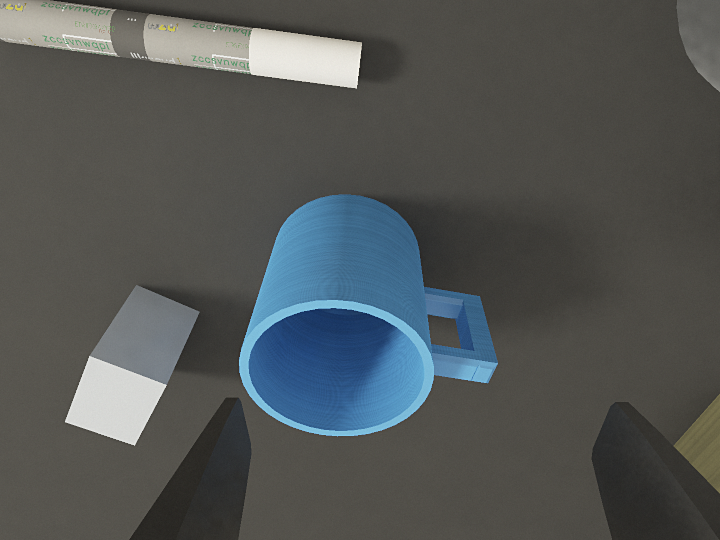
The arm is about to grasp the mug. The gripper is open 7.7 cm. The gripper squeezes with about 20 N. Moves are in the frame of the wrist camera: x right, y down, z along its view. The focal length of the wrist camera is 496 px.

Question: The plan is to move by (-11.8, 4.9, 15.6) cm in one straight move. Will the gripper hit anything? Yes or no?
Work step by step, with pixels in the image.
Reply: Path of the gripper's tip: (421, 425) to (163, 425)
Height above the table: 13.7 cm to 4.1 cm
After 12.6 cm, a finger hits the mug at (307, 425).
Answer: Yes

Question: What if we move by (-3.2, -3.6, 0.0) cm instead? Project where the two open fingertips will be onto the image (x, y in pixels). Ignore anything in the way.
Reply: (102, 260) and (453, 261)
